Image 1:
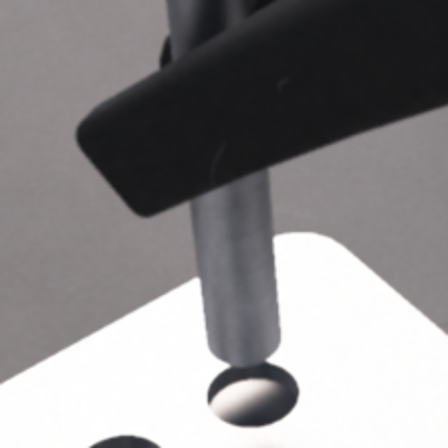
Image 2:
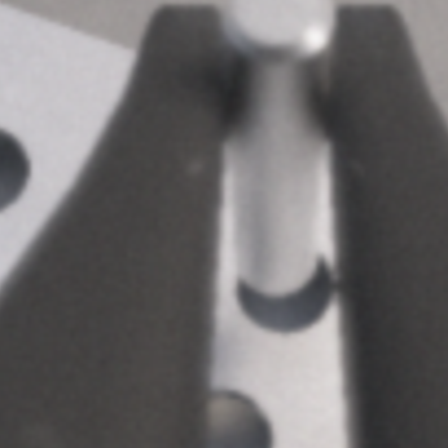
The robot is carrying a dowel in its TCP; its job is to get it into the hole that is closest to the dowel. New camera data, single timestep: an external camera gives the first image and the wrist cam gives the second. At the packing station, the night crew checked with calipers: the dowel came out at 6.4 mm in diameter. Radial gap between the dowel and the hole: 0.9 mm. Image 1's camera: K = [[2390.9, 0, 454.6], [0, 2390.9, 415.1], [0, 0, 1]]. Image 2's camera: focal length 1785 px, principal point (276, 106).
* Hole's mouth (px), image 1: (253, 394)
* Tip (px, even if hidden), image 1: (244, 345)
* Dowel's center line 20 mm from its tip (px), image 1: (226, 164)
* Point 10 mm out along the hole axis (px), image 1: (244, 310)
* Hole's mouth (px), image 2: (284, 285)
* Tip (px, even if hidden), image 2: (275, 258)
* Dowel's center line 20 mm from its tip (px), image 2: (276, 153)
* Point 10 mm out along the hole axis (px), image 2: (285, 240)
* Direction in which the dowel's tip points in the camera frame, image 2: [0.00, 0.42, 0.91]
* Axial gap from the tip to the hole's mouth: 6.7 mm
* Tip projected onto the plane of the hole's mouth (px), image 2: (275, 287)
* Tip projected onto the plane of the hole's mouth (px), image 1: (250, 400)
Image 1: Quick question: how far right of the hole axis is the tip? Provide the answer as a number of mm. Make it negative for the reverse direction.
-0.3
